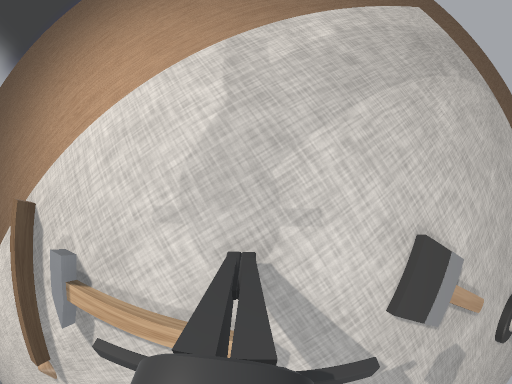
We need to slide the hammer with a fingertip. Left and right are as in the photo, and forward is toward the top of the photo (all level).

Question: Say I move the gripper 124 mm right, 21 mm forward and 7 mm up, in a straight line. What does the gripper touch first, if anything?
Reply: Nothing

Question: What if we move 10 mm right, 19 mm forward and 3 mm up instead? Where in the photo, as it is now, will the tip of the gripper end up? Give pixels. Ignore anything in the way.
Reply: (257, 228)

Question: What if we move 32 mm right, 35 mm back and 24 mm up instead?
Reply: (295, 320)
